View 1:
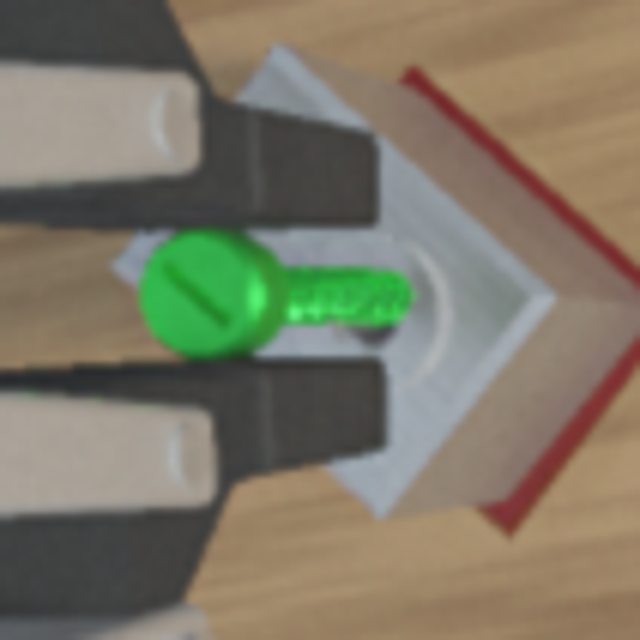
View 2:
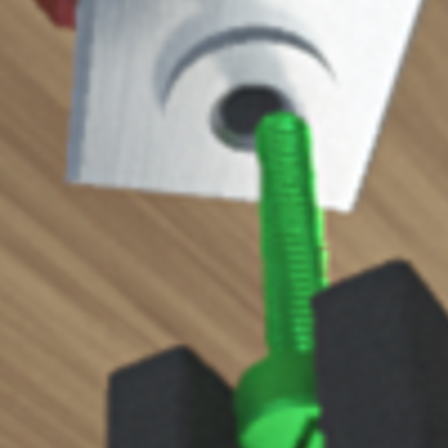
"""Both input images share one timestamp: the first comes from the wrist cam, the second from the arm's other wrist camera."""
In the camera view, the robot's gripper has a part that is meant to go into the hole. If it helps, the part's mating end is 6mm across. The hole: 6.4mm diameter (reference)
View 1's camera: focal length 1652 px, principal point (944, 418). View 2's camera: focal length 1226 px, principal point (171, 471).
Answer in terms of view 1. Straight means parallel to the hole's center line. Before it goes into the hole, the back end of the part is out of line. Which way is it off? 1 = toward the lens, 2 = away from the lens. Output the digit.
1
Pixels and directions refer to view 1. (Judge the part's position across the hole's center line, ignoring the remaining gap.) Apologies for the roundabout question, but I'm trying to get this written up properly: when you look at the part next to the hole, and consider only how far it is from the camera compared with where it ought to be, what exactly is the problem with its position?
It's too close to the camera
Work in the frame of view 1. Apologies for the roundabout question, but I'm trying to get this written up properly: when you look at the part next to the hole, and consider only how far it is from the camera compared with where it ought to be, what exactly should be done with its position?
Move it farther from the camera
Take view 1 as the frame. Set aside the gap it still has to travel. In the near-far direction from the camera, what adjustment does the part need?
Move it farther from the camera.
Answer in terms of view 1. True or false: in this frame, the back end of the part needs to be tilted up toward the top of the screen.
True
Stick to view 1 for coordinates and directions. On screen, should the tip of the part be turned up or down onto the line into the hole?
down
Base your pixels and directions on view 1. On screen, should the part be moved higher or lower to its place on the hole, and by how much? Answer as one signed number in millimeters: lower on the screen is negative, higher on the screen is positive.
-2.2 mm
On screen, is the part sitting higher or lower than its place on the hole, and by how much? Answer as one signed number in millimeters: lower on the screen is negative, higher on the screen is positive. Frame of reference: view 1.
+2.2 mm
